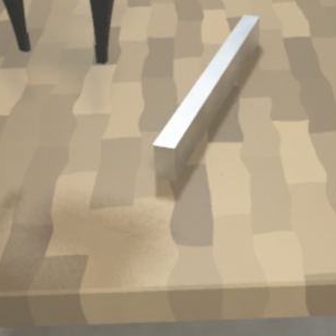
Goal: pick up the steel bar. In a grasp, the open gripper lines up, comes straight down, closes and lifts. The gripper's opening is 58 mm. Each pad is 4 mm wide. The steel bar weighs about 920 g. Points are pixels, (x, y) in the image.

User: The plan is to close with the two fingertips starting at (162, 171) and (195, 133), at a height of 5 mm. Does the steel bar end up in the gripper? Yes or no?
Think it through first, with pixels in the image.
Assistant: Way in: a finger hits the steel bar at (158, 144).
Answer: No
